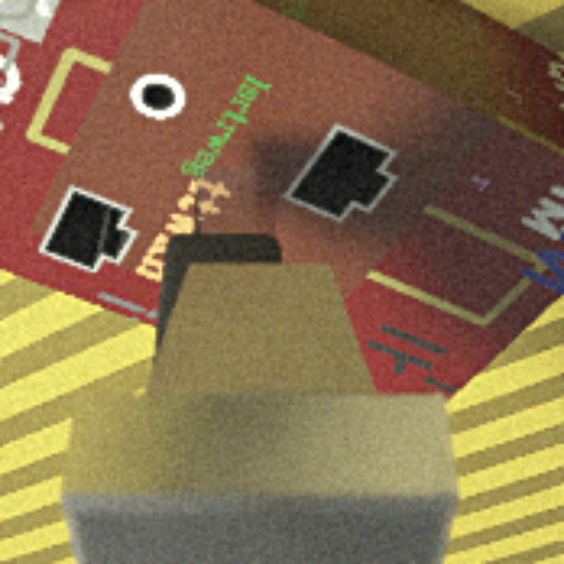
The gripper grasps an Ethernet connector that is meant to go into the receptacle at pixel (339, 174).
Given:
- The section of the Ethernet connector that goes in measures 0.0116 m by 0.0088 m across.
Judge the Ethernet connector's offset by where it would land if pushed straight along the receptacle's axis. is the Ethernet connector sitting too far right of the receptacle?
no
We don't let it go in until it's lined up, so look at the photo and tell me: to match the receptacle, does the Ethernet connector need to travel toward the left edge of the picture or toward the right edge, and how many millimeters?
Toward the right edge, 13.2 mm
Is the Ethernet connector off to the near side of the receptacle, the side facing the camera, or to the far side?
near
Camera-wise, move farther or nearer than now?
Farther
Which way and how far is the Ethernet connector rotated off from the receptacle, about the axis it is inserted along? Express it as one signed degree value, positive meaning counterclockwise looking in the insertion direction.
+27°
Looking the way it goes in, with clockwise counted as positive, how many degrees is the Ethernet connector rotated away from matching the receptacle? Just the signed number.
-27
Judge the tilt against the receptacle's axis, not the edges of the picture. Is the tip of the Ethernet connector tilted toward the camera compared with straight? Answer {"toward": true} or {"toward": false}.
{"toward": false}
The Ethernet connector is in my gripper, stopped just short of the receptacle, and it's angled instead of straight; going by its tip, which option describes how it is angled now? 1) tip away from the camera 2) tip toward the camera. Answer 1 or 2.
1
